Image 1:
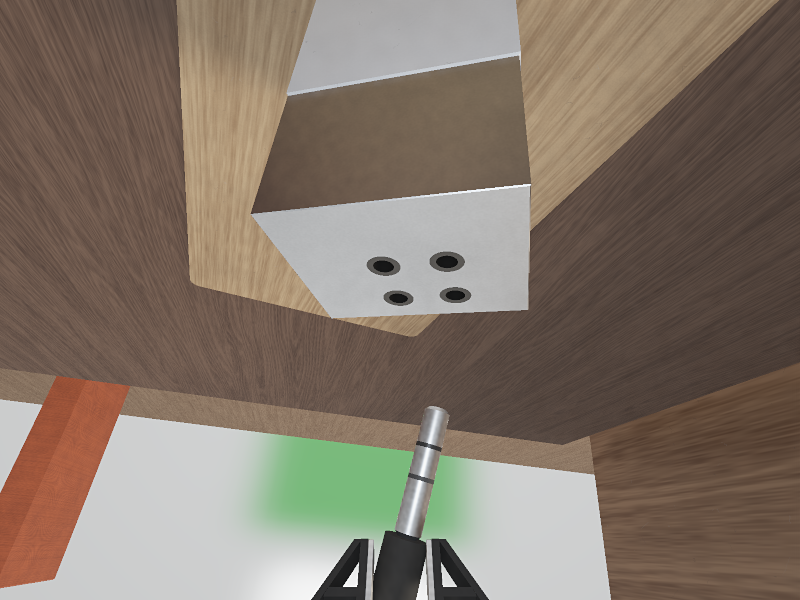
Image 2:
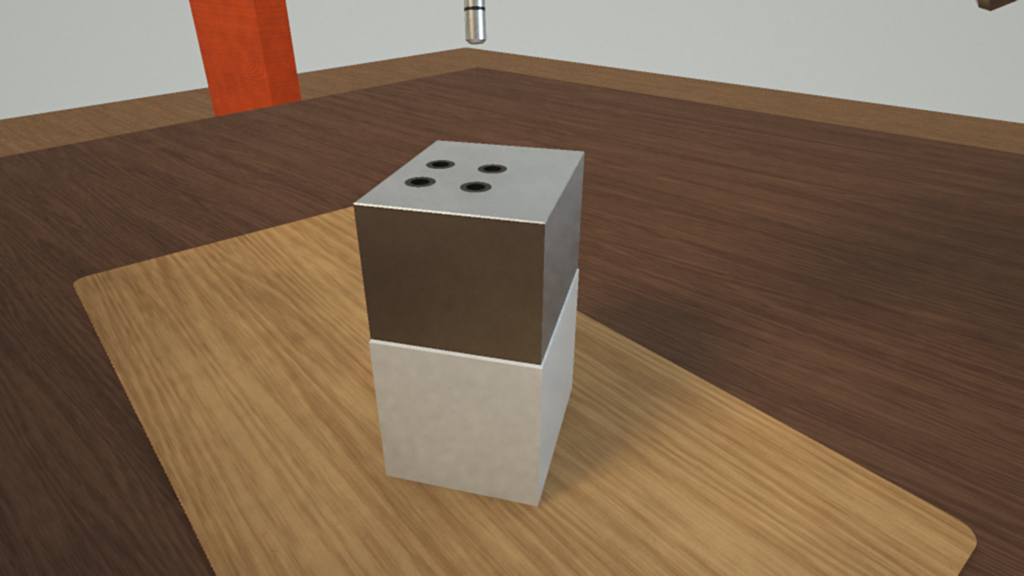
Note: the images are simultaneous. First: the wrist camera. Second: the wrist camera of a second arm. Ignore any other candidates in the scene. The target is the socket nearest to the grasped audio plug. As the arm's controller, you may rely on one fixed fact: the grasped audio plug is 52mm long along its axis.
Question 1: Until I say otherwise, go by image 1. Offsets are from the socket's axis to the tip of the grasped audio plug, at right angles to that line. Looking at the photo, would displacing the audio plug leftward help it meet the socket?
No
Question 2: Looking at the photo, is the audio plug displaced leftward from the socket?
Yes
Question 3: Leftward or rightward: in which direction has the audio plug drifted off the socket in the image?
Leftward
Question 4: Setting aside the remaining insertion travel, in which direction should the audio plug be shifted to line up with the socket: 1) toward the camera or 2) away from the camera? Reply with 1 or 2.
2
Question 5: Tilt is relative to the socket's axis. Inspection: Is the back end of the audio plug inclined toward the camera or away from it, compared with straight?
The back end is inclined 7° away from the camera.
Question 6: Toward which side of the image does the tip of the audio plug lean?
Right
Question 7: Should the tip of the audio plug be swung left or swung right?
It should be swung left.
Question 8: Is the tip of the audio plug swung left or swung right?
It's swung right.
